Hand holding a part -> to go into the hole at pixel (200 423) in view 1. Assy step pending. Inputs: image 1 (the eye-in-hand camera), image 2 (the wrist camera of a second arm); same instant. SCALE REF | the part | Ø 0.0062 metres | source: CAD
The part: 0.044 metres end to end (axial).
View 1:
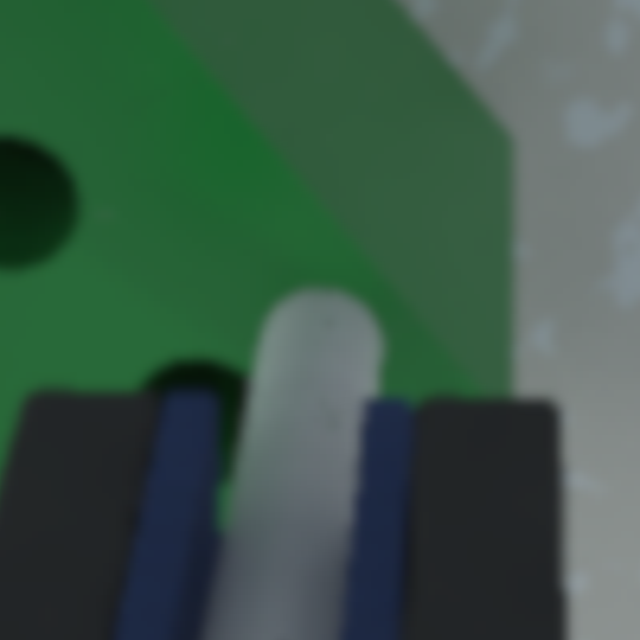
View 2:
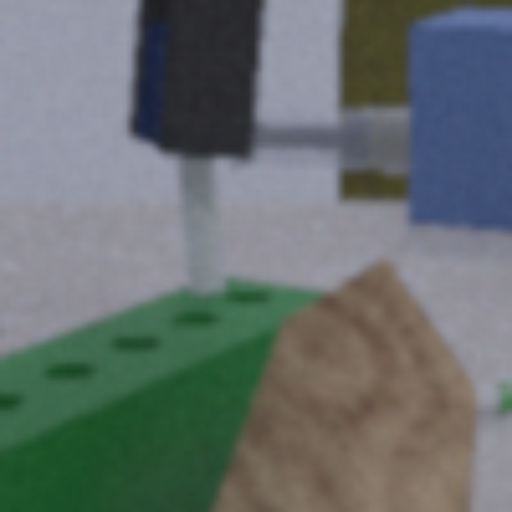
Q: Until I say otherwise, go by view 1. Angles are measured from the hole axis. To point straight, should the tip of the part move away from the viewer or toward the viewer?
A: toward

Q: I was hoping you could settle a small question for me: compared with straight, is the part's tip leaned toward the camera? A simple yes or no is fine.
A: No

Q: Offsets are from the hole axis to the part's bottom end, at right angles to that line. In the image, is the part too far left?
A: No

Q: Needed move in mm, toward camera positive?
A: -6.0 mm

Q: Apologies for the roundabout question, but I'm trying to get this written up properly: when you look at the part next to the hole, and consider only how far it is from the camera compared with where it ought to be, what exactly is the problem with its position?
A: It's too close to the camera

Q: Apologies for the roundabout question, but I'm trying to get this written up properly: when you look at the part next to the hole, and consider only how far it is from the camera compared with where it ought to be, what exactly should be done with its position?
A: Move it farther from the camera
